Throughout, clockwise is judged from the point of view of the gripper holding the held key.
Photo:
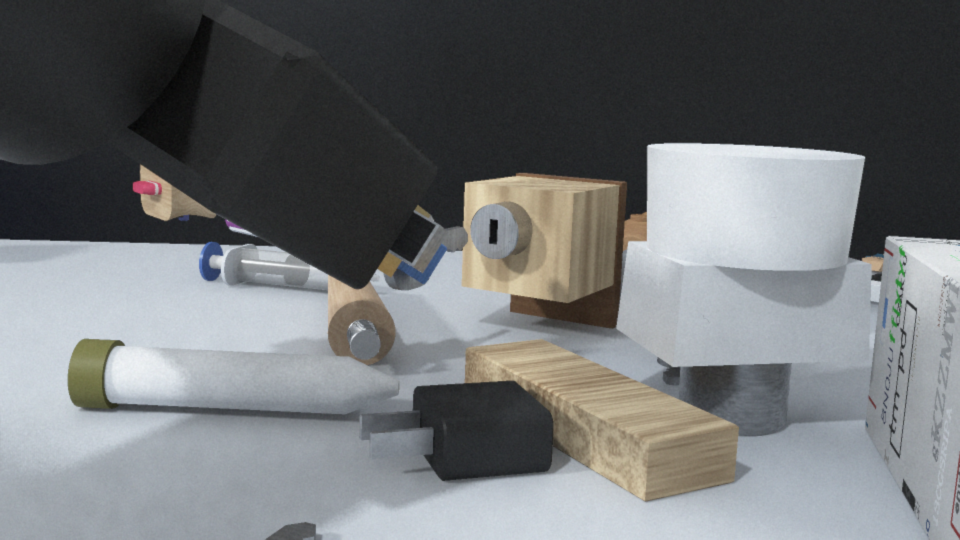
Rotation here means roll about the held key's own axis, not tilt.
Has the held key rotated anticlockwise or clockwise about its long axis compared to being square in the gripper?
Anticlockwise

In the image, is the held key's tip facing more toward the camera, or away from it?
Away

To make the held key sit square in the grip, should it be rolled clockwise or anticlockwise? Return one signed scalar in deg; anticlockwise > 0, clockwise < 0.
-20.3
